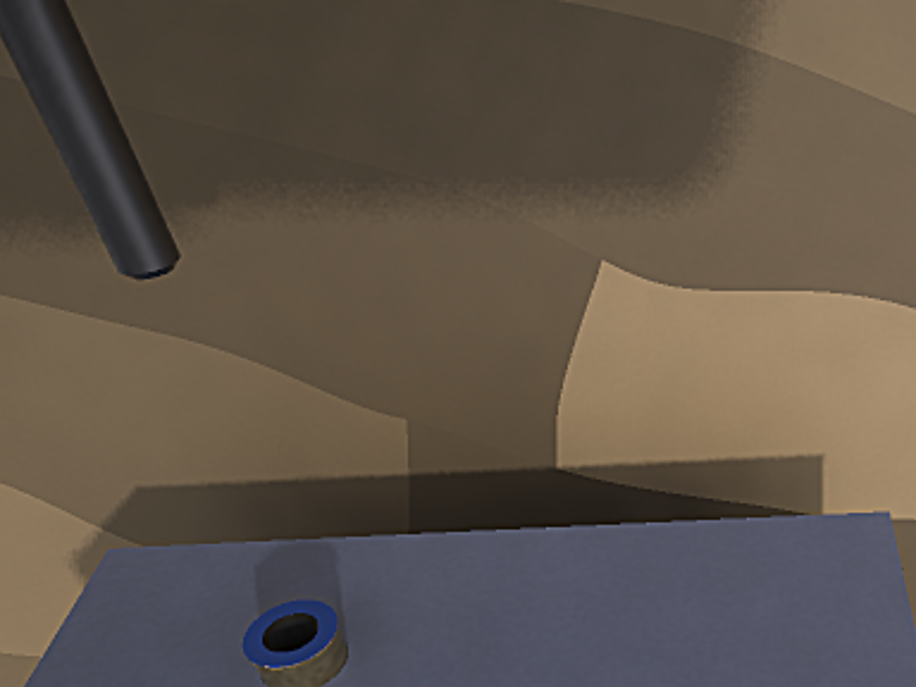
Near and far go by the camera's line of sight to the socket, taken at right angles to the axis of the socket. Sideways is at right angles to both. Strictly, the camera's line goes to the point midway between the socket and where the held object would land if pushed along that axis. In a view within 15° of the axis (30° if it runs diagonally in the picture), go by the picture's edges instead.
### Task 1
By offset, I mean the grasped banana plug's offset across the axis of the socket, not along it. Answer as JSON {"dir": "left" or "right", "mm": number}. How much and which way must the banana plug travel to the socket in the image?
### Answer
{"dir": "left", "mm": 2.4}
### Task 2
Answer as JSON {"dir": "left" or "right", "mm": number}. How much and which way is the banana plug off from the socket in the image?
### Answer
{"dir": "right", "mm": 2.4}
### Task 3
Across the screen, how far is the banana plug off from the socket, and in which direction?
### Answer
2.4 mm to the right
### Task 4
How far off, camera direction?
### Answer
2.7 mm too far from the camera.
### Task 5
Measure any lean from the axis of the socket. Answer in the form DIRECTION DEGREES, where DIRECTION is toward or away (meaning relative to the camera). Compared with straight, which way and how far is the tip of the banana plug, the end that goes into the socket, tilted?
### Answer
toward 6
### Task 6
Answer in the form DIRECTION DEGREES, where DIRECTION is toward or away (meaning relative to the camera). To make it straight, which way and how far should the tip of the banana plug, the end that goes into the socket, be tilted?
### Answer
away 6
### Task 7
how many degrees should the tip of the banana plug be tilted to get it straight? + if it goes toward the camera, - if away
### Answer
-6°
